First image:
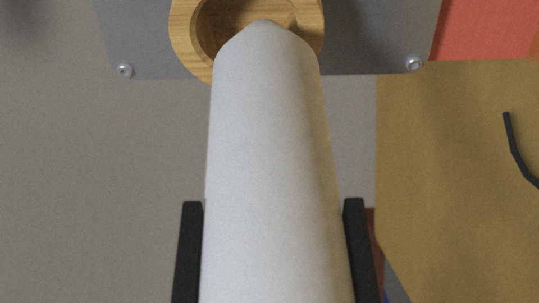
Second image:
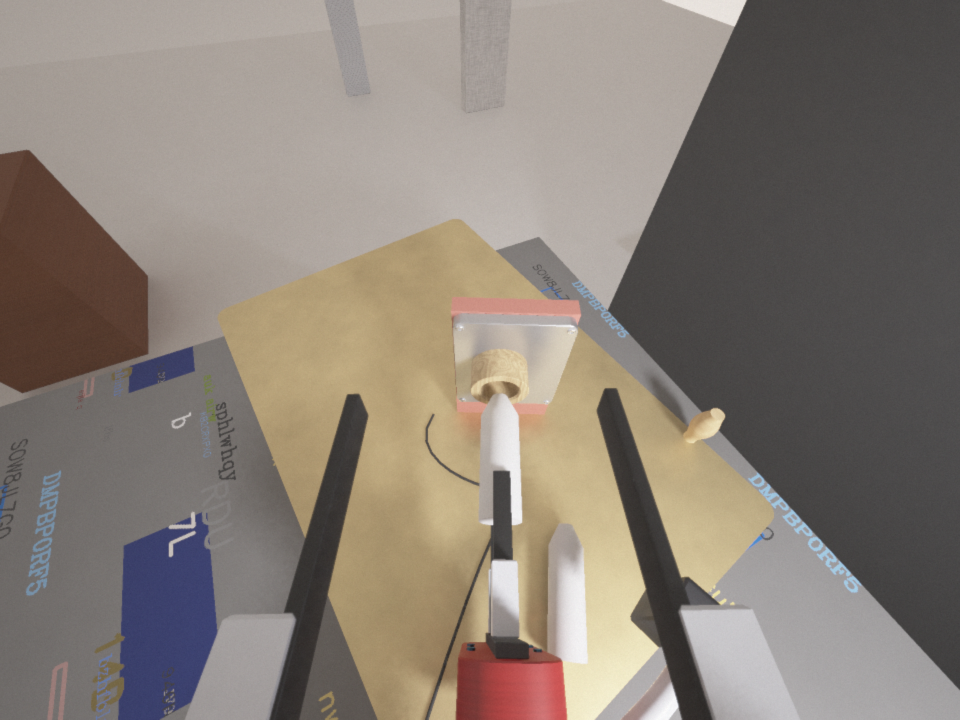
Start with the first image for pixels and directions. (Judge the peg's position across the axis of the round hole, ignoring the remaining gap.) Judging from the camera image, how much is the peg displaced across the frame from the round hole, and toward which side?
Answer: 5.4 mm toward the right
